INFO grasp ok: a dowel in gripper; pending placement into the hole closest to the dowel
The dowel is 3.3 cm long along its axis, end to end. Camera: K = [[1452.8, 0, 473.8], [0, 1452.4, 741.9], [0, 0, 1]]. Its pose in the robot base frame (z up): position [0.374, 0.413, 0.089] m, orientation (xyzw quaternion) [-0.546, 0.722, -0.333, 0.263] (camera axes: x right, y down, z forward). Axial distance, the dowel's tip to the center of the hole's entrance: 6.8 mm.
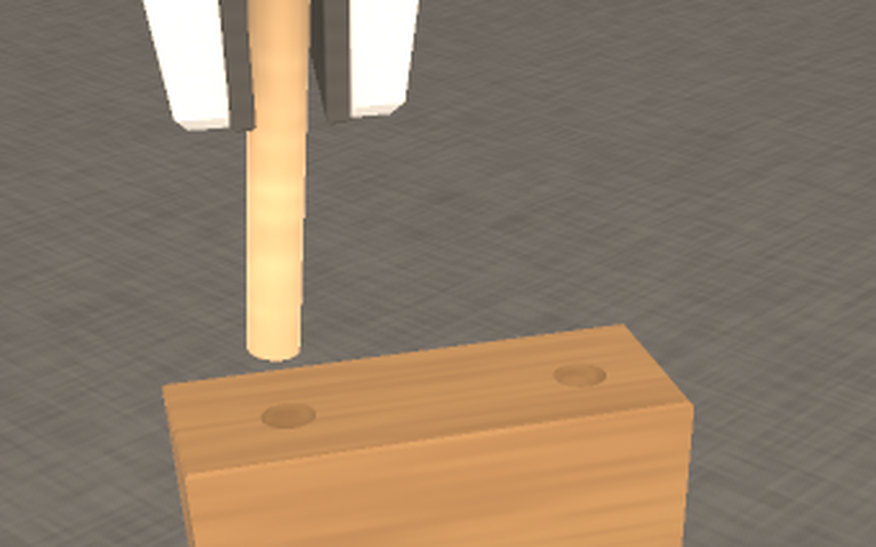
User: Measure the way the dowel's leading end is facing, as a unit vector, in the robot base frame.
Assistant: [0.09, 0.10, -0.99]

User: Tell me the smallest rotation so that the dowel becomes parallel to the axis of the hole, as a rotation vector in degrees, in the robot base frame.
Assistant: [-6, 5, 0]

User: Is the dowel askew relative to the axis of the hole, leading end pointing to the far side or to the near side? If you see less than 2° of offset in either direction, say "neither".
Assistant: Far side

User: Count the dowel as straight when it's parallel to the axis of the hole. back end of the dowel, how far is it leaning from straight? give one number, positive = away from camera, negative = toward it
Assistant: -5°

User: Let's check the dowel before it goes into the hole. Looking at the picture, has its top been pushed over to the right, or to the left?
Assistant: Right

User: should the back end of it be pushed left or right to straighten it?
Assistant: left

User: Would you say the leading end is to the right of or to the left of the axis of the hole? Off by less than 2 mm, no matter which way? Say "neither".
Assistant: neither

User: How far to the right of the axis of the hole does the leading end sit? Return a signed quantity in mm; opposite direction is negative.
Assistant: -0.7

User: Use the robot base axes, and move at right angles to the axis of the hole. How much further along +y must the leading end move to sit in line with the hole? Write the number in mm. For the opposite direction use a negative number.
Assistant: -0.8
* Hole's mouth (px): [288, 415]
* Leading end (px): [273, 347]
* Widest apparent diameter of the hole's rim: 56 px
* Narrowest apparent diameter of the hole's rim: 25 px
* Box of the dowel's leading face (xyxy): [246, 334, 299, 360]
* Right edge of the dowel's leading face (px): [299, 347]
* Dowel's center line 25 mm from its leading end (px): [278, 38]
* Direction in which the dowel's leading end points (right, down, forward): [-0.11, 0.72, 0.68]
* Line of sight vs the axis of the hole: 63°
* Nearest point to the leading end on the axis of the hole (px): [281, 343]
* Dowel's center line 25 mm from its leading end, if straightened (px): [238, 30]
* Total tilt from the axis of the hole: 8°
